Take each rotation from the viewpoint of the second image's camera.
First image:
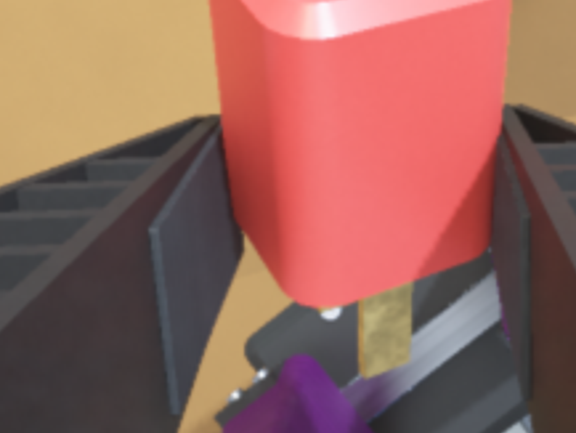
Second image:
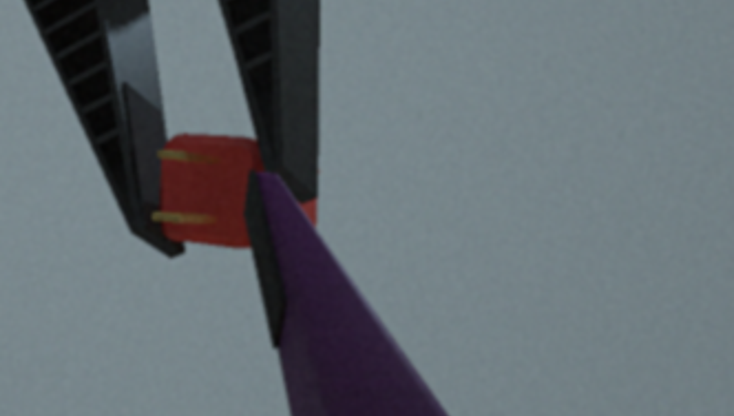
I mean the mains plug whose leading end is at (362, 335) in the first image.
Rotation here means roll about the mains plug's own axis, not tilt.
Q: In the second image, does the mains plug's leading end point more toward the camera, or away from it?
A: Toward
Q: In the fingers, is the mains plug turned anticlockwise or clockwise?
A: Clockwise
